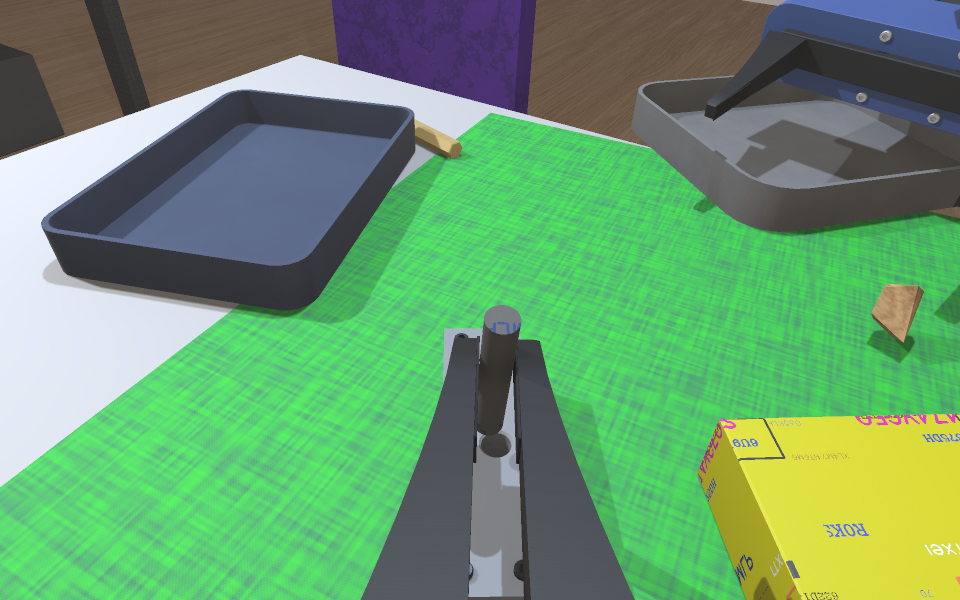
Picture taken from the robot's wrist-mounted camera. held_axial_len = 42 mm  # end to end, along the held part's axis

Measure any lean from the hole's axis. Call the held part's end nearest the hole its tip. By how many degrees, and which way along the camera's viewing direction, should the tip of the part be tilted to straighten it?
11° toward the camera

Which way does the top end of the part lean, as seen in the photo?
Right

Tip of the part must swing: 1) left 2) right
2

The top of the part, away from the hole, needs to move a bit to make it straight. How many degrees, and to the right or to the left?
2° to the left

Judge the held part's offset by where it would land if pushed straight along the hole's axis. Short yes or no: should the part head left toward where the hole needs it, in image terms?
No
